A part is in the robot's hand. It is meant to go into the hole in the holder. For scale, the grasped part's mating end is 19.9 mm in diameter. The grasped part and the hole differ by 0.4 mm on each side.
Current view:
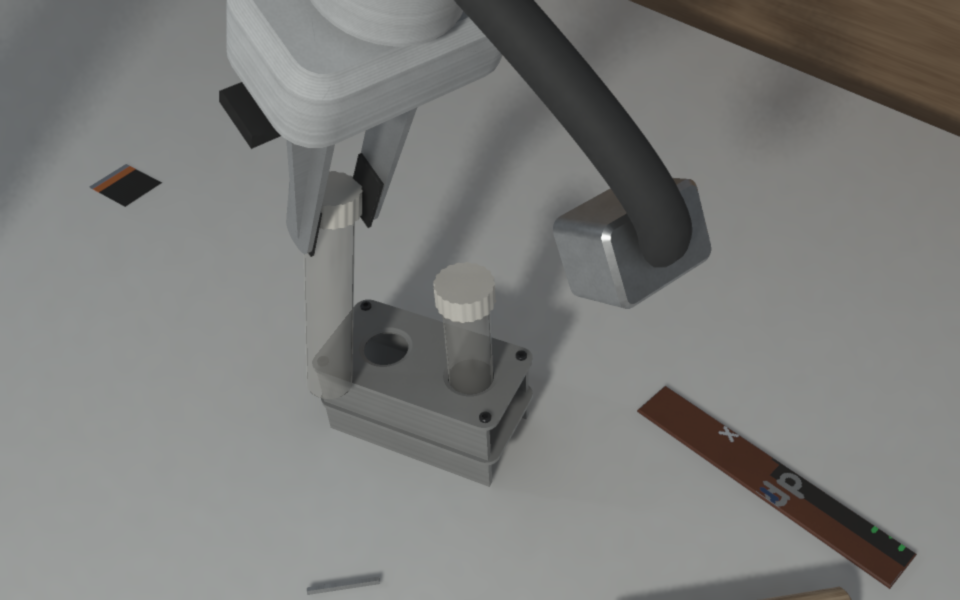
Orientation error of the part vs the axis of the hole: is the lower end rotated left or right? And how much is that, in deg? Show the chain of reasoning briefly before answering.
Lower end at [329, 384]
50 mm back along its center line: [329, 296]
If it were straight, that would be at [310, 304]
The difference has a component of 20.0 px right
At about 2.5 px/mm, that's 20.0 / 2.5 = 8.0 mm
Its upper end leans asin(8.0 / 50) = 9° that way, so its lower end points left
Answer: left, 9°
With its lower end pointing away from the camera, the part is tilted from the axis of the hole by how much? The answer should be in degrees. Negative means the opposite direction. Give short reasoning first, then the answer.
Lower end at [329, 384]
50 mm back along its center line: [329, 296]
If it were straight, that would be at [310, 304]
The difference has a component of 5.7 px farther from the camera
At about 1.69 px/mm, that's 5.7 / 1.69 = 3.4 mm
Its upper end leans asin(3.4 / 50) = 4° that way, so its lower end points closer to the camera
Answer: -4
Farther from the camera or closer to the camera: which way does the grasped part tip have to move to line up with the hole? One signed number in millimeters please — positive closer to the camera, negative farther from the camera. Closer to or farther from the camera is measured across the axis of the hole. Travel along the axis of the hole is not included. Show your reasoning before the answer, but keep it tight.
Lower end at [329, 384], hole at [385, 346]
Gap along the axis ≈ 1.7 mm
Pushed straight in, it lands at [330, 387]
Its miss has a component of 28.3 px closer to the camera
Scale that way ≈ 1.64 px/mm
Offset = 28.3 / 1.64 = 17.3 mm
Answer: -17.3
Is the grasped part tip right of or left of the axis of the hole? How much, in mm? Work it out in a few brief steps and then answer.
Lower end at [329, 384], hole at [385, 346]
Gap along the axis ≈ 1.7 mm
Pushed straight in, it lands at [330, 387]
Its miss has a component of 62.7 px left
Scale that way ≈ 2.24 px/mm
Offset = 62.7 / 2.24 = 28.0 mm
Answer: left, 28.0 mm
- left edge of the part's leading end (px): [308, 386]
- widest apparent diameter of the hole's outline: 45 px
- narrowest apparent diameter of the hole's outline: 32 px
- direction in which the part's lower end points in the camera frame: [-0.10, 0.77, 0.62]
